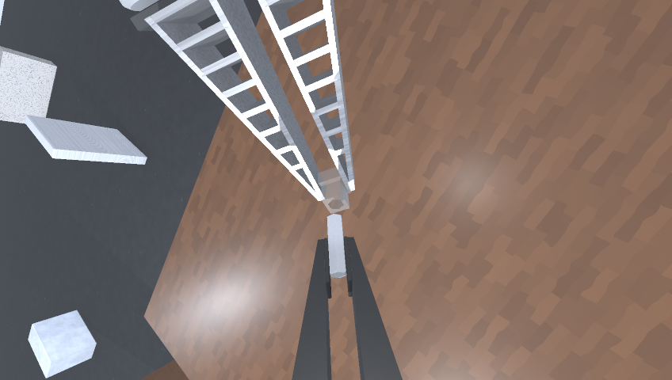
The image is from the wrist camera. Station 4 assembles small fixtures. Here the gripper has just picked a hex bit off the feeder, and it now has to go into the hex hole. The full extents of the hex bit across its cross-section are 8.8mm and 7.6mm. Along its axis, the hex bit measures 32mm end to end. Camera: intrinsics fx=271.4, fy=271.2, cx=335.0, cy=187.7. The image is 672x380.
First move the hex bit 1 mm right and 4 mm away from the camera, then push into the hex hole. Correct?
No. Swing the hex bit's rear end 5° toward the camera, pivoting on its tip. Roll it 15° counterclockwise, as seen from its rear end. Then make that move, and slide it straight in.
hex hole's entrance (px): [336, 204]
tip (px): [334, 217]
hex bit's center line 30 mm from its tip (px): [338, 271]
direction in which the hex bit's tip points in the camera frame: [-0.06, -0.78, 0.63]
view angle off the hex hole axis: 50°
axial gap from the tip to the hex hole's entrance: 12 mm
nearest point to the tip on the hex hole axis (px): [337, 221]
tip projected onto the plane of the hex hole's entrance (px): [333, 199]
